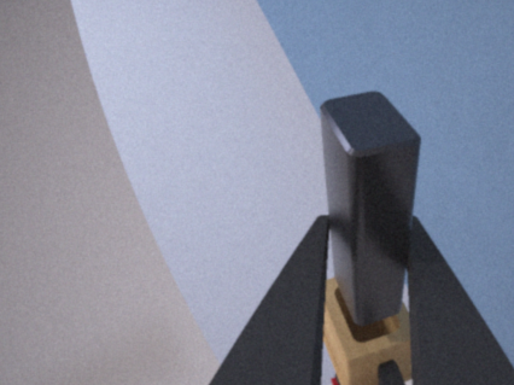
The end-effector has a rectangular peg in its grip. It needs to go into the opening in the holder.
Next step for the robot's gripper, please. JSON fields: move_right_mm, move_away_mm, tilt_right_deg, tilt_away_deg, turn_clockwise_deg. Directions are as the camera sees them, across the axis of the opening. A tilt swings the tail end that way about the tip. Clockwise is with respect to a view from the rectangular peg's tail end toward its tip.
{"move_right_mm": -0.1, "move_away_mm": -0.1, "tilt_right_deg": 0, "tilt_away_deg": 0, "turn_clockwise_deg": 0}

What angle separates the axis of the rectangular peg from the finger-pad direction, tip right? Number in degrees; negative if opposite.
0

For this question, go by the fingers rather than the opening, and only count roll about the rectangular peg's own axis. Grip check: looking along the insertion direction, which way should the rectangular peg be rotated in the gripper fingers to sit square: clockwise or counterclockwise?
Clockwise

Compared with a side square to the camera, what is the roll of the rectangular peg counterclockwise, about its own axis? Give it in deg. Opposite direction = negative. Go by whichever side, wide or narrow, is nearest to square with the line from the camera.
22
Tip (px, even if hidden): (366, 292)
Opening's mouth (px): (366, 308)
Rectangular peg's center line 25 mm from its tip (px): (367, 239)
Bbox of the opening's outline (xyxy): [331, 274, 403, 345]
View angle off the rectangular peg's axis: 34°
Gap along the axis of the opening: 9 mm
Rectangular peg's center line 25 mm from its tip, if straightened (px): (367, 239)
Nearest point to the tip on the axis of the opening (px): (366, 292)
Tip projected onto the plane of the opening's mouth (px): (366, 308)
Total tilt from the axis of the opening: 0°
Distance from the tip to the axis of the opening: 0 mm
